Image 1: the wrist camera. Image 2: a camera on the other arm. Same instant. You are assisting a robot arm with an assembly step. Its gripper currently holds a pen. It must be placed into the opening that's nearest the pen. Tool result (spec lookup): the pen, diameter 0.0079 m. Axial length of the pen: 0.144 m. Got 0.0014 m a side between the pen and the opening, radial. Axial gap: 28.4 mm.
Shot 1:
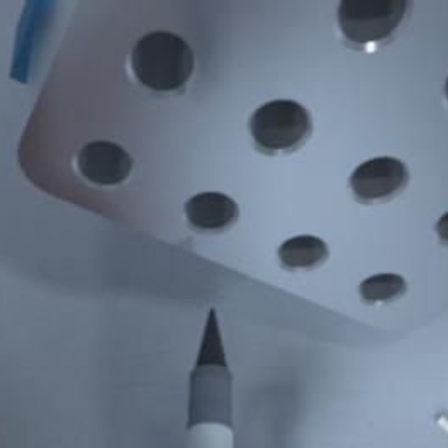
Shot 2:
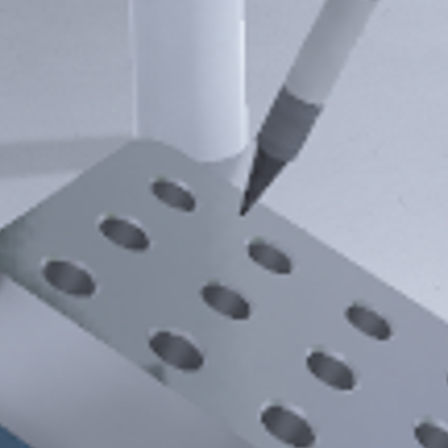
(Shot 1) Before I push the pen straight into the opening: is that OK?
No. Shift the pen 4.7 mm away from the viewer. Then slide it straight in.
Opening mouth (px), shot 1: (210, 214)
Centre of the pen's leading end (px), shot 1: (212, 309)
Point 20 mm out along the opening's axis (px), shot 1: (211, 290)
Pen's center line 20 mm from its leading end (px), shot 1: (210, 400)
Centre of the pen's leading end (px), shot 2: (241, 215)
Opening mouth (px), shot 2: (178, 348)
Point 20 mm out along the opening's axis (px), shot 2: (223, 266)
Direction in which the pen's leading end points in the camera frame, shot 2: [-0.35, 0.78, 0.52]
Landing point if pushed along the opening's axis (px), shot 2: (176, 332)
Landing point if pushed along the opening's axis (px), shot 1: (211, 197)
